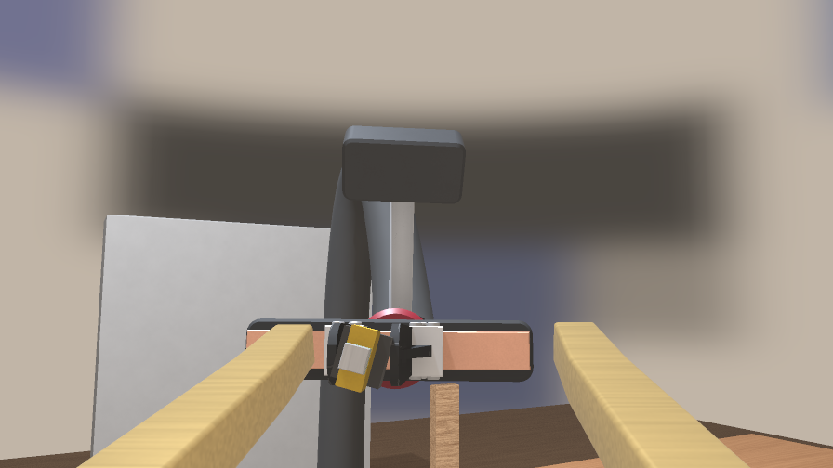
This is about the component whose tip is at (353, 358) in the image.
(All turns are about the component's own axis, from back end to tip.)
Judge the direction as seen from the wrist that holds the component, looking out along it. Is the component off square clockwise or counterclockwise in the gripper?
Counterclockwise
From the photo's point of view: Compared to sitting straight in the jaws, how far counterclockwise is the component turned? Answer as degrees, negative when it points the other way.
-14
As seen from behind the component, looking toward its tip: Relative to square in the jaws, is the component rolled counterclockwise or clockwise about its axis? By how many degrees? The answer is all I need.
Counterclockwise, 14°
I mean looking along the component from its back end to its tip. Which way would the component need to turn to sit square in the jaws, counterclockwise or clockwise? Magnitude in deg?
Clockwise, 14°
